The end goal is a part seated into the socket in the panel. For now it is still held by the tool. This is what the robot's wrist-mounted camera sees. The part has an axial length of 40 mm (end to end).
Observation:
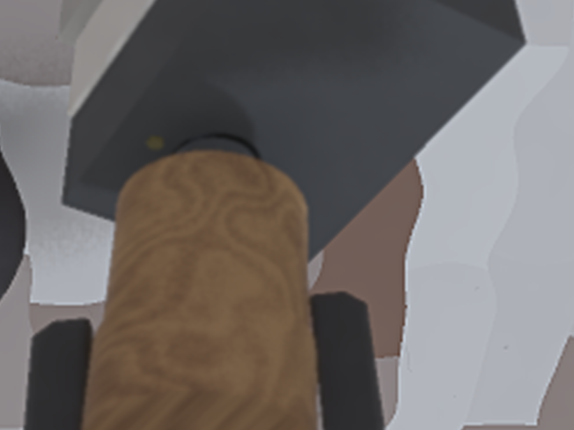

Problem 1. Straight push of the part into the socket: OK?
No. Swing the part's tail end 2.0° to the right, pivoting on its leading end. Move the part 2.0 mm further from the camera. Then guide it straight in.
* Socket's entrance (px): [216, 164]
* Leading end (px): [214, 166]
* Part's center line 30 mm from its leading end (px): [203, 373]
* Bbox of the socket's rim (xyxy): [170, 132, 262, 193]
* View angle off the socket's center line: 48.4°
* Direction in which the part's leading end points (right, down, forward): [0.00, -0.68, 0.73]
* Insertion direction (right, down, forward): [-0.04, -0.69, 0.72]
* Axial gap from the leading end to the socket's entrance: 2.2 mm
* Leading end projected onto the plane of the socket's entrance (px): [214, 153]
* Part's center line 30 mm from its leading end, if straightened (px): [213, 374]
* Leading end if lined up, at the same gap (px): [216, 177]
